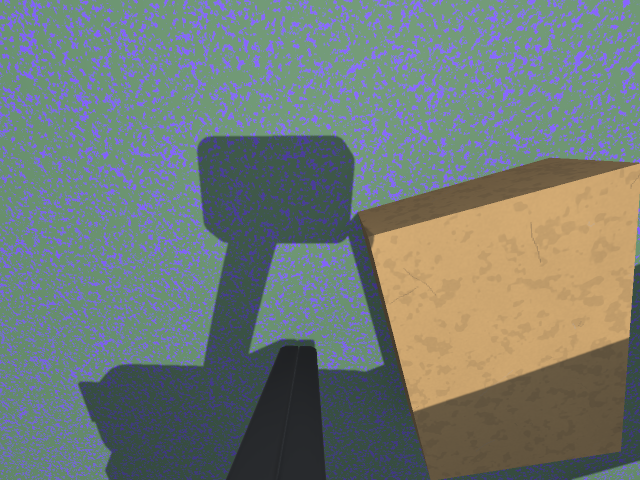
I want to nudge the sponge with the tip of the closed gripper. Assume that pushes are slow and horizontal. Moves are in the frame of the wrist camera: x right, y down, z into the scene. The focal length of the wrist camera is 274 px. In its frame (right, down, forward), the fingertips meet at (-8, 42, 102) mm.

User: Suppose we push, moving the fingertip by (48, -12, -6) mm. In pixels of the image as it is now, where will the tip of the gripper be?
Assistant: (433, 324)

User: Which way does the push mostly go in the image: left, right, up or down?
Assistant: right

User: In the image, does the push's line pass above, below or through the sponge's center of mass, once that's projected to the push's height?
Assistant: Through it

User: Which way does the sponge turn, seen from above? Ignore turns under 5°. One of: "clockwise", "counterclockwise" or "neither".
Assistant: neither
